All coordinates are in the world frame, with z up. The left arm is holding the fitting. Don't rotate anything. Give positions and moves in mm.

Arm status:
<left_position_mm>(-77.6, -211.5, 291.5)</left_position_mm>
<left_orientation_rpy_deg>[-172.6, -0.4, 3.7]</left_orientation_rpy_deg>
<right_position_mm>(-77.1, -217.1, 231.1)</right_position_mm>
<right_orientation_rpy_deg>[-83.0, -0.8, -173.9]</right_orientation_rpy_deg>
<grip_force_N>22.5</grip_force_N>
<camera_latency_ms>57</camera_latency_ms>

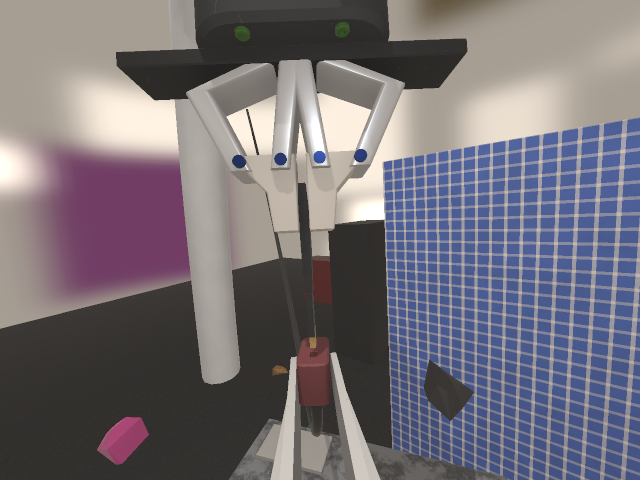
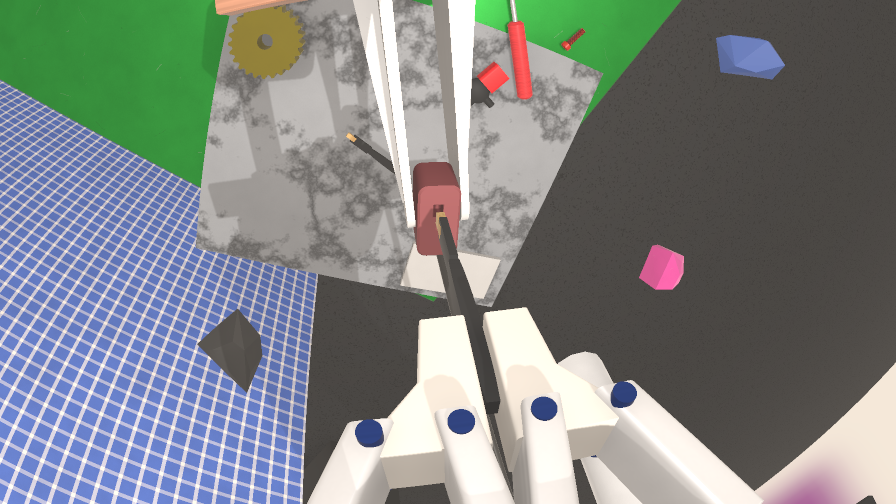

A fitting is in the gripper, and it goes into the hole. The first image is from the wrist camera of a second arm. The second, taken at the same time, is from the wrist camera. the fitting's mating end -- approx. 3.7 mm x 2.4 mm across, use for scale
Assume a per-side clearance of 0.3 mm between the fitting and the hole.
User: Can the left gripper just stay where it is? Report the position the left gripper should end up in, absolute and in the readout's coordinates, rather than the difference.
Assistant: (-77.6, -211.5, 291.5)
